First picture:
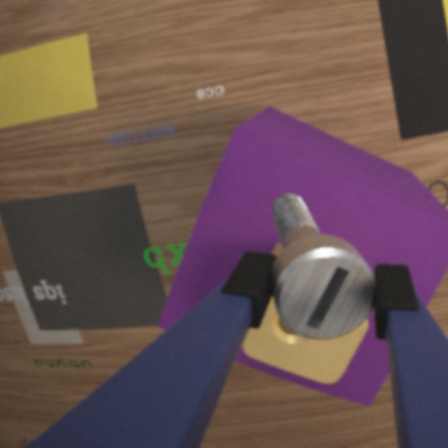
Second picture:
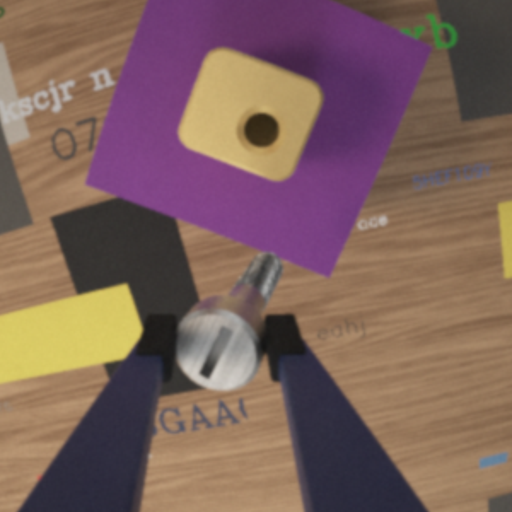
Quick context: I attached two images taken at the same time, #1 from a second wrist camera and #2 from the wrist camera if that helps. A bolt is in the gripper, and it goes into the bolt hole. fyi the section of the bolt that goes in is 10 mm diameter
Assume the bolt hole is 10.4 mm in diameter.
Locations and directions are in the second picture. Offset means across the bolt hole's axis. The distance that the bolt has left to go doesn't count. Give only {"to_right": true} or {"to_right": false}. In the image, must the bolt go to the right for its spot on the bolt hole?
{"to_right": false}

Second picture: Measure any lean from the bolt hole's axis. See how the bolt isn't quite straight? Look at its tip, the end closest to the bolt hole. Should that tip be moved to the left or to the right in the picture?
Left

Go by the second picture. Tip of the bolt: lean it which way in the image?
Left

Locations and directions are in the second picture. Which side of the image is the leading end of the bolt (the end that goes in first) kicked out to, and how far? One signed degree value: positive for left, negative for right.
-10°

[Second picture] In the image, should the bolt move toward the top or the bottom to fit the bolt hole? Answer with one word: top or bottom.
top

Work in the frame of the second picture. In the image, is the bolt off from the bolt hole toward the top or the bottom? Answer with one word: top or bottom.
bottom
